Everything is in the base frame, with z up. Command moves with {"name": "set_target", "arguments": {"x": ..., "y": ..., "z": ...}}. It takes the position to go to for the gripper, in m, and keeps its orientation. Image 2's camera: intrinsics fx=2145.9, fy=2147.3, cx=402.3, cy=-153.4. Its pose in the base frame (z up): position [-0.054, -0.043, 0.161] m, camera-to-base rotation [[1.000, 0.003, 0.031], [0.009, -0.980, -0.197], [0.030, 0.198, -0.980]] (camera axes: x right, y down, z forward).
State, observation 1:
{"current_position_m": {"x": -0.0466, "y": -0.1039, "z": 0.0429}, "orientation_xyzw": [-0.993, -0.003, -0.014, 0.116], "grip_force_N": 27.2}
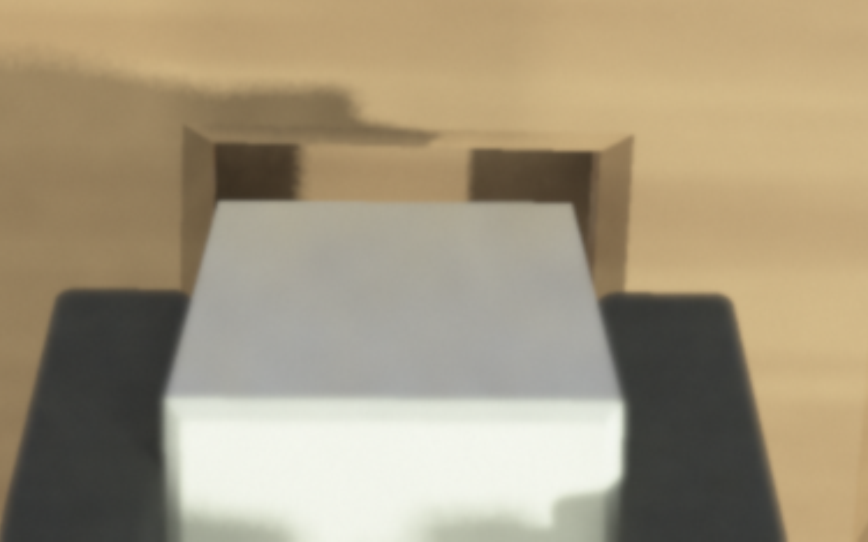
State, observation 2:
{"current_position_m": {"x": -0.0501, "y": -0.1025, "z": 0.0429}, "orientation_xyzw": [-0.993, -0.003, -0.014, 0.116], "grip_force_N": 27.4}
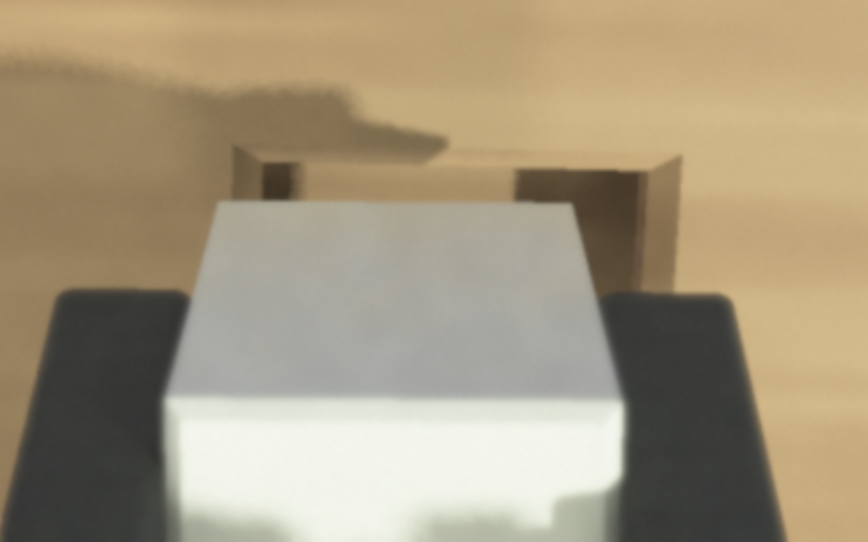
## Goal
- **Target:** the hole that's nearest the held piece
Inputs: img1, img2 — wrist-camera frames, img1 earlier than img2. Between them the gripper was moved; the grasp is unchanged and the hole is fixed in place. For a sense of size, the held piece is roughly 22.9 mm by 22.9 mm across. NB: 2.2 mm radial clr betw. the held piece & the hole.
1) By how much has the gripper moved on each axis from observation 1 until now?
{"x": -0.0035, "y": 0.0014, "z": 0.0000}
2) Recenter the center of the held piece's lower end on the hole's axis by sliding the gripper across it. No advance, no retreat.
{"name": "set_target", "arguments": {"x": -0.0459, "y": -0.1063, "z": 0.0429}}
